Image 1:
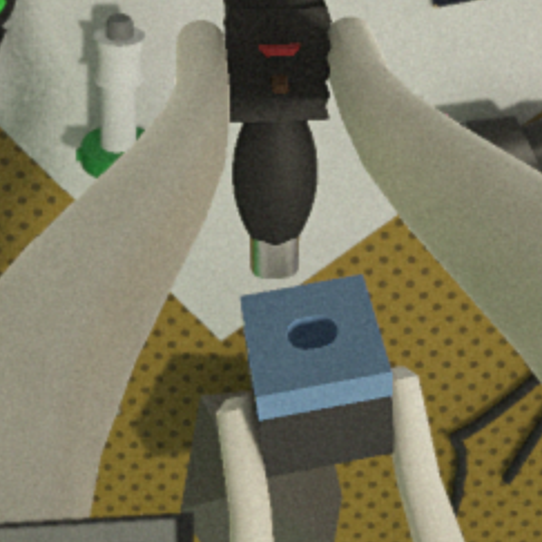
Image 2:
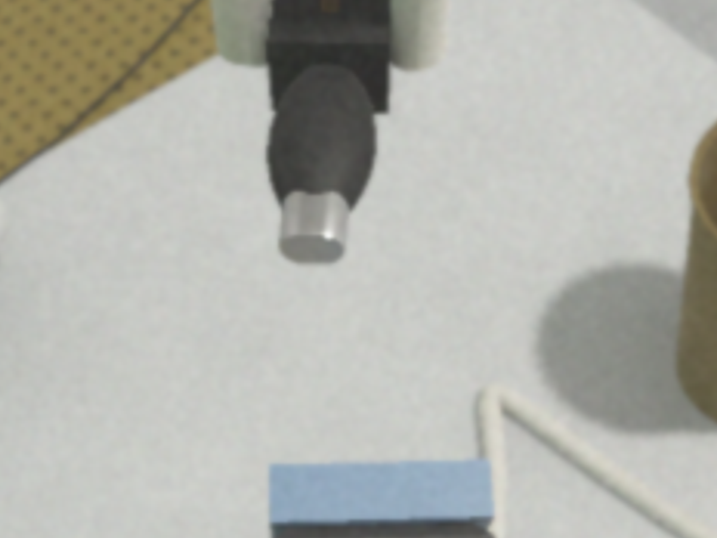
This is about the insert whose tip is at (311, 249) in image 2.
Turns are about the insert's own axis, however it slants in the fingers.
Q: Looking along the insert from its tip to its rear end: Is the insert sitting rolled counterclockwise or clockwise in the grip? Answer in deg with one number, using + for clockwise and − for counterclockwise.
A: 0

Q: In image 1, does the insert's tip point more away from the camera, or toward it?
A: away
